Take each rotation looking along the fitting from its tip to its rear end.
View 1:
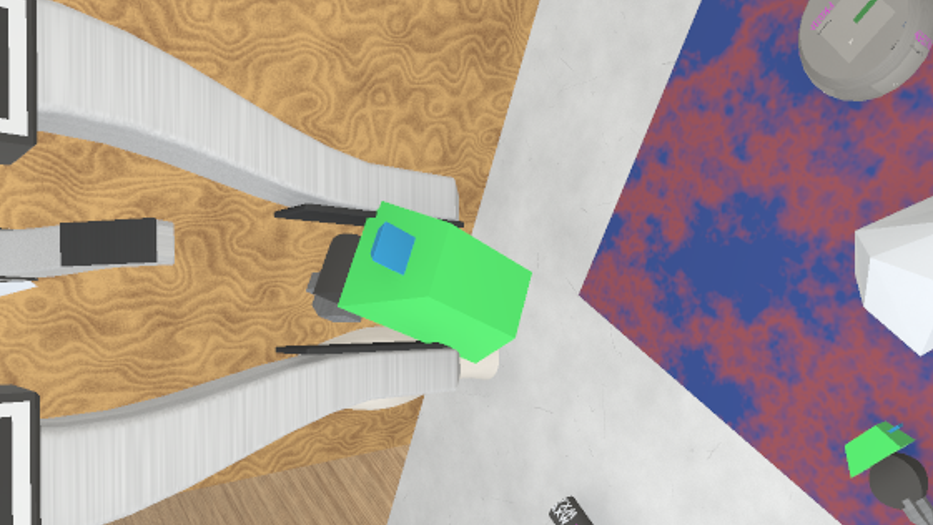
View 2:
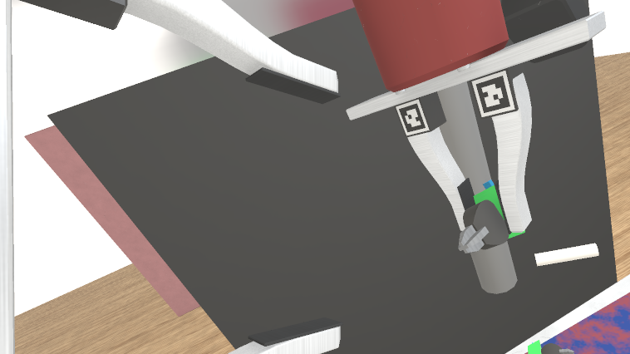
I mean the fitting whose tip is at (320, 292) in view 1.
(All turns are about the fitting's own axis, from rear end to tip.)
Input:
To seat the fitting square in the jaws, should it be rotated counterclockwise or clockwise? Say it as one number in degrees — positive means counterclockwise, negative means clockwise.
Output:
-21
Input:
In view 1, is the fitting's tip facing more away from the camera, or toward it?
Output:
Away
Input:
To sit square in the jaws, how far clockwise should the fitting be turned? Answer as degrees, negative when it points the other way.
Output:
21
